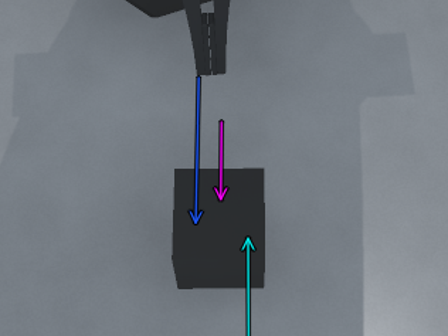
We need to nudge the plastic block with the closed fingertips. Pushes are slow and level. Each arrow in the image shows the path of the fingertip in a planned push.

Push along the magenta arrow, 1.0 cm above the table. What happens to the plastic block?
It slides along with almost no turn.
